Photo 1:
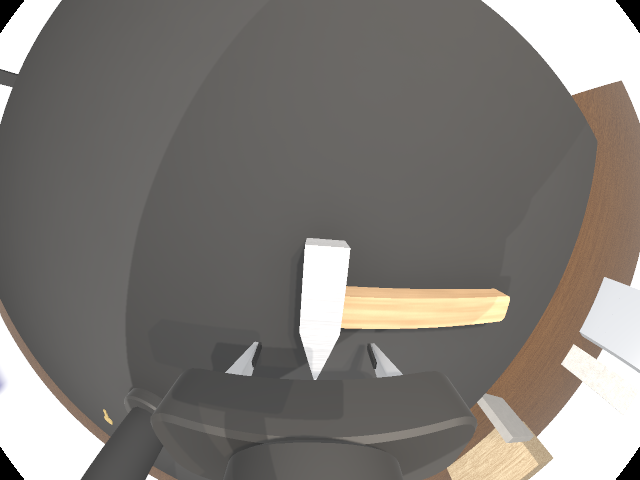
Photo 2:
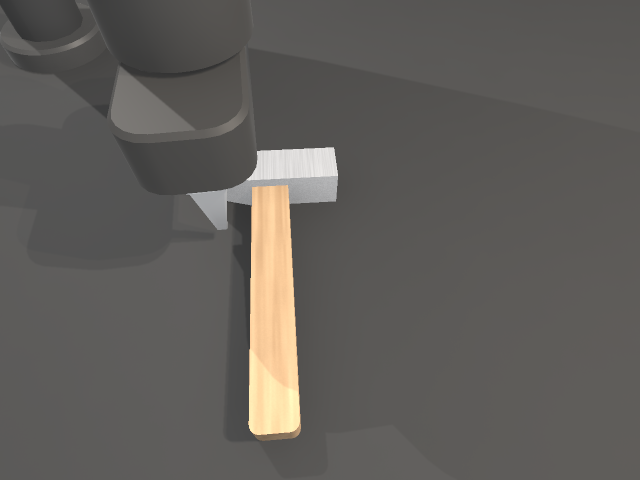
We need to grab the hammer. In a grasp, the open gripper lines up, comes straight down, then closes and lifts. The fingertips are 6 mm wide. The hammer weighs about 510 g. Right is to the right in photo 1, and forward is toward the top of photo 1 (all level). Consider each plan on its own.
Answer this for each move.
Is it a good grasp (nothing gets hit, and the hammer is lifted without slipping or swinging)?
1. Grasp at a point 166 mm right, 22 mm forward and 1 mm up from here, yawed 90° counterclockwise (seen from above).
No.
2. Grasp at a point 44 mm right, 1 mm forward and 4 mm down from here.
No.
